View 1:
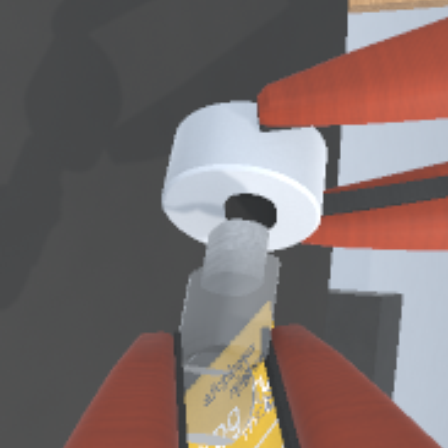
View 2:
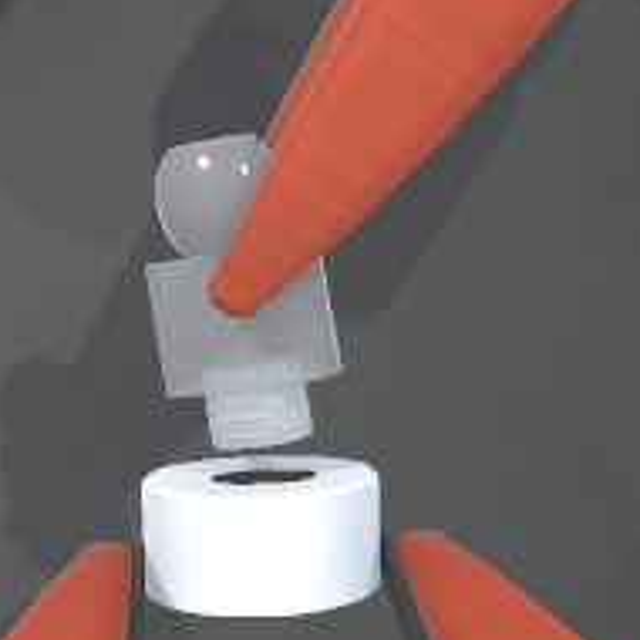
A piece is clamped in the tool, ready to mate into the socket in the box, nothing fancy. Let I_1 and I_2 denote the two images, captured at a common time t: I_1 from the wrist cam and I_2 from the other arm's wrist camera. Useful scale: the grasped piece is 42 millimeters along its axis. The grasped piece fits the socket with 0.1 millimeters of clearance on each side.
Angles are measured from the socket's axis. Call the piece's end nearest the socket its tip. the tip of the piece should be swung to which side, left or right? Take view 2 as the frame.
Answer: left

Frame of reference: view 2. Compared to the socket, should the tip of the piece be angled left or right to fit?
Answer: Left.

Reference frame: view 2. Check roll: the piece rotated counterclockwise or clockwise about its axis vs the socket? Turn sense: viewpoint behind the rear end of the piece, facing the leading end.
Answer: Clockwise

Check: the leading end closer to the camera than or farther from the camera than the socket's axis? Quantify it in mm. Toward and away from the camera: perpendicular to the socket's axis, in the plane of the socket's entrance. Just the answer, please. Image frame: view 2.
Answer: Farther, 2 mm

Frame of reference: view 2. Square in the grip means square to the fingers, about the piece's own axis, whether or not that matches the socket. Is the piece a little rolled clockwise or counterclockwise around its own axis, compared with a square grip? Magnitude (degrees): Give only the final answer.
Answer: Clockwise, 22.9 degrees
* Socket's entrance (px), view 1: (250, 213)
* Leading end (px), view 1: (239, 232)
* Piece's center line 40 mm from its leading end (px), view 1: (206, 430)
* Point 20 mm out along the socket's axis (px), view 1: (236, 301)
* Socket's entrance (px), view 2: (264, 476)
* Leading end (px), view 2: (263, 440)
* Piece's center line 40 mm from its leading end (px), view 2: (212, 155)
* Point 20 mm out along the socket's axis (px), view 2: (260, 332)
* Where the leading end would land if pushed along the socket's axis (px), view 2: (264, 474)
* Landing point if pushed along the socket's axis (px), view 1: (242, 212)
